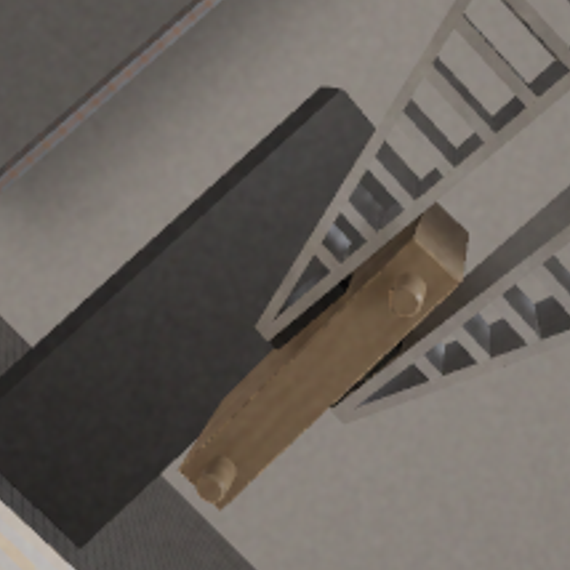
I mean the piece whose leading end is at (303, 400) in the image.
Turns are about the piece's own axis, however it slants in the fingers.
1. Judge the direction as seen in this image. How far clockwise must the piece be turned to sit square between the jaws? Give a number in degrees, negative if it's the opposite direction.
4.2
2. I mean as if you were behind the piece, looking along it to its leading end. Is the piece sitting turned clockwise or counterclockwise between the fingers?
Clockwise
